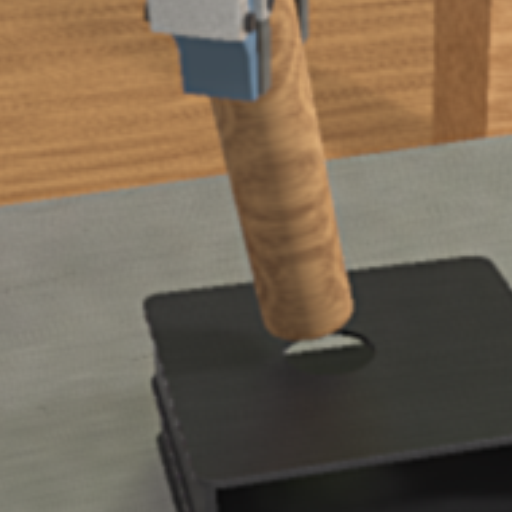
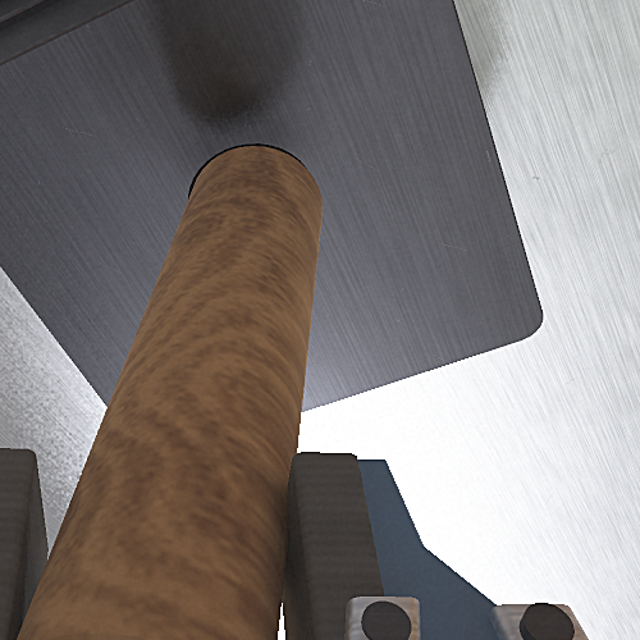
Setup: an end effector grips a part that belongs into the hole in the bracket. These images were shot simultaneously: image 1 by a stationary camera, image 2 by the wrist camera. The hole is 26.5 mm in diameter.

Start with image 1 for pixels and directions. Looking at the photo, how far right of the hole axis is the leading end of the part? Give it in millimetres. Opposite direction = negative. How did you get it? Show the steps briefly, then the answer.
Tip at (308, 317), hole at (329, 351)
Gap along the axis ≈ 10.4 mm
Pushed straight in, it lands at (310, 349)
Its miss has a component of 19.5 px left
Scale that way ≈ 3.48 px/mm
Offset = 19.5 / 3.48 = 5.6 mm
Answer: -5.6

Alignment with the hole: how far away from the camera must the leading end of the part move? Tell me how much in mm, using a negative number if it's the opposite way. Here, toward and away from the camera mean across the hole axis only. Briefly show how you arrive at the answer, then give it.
Image 1: tip at (308, 317), hole at (329, 351)
Image 2: tip at (257, 203), hole at (251, 200)
Let g be the gap along the axis, d the offset away from image 1's camera, and s the offset to the right in image 1
s ≈ -5.6 mm
In image 1 it looks 9.8 mm out along the axis: 0.87 g + 0.5 d = 9.8
In image 2 it looks 1.0 mm across the axis (right is positive): 1.0 d + 0.09 s = 1.0
Solving: g = 10.4 mm, d = 1.5 mm
Answer: -1.5

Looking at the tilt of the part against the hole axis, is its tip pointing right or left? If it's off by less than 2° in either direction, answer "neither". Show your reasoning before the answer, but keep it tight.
Tip at (308, 317)
50 mm back along its center line: (276, 167)
If it were straight, that would be at (302, 151)
The difference has a component of 26.4 px left
At about 3.81 px/mm, that's 26.4 / 3.81 = 6.9 mm
Its tail end leans asin(6.9 / 50) = 8° that way, so its tip points right
Answer: right

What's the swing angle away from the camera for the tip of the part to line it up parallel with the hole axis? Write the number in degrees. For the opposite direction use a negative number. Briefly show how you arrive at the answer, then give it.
If it were straight, the part would be seen about 61° from end-on
It's seen about 53° from end-on
Its tail end leans 61 - 53 = 8° towards the camera, so its tip points away from the camera
Answer: -8

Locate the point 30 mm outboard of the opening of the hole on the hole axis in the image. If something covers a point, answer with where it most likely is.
(326, 257)

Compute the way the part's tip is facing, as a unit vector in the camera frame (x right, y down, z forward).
[0.10, 0.71, 0.70]

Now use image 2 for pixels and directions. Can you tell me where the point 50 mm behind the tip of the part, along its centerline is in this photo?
(220, 352)

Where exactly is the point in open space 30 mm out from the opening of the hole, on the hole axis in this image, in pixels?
(261, 288)

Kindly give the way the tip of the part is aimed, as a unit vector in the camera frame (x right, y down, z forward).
[0.17, -0.55, 0.82]

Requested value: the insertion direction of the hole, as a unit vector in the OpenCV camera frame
[-0.01, -0.64, 0.77]

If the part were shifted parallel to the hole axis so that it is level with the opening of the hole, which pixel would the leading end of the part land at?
(253, 176)

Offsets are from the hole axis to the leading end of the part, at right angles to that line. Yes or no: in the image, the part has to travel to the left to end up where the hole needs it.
Yes

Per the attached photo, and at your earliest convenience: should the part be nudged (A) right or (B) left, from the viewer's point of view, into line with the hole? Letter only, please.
B
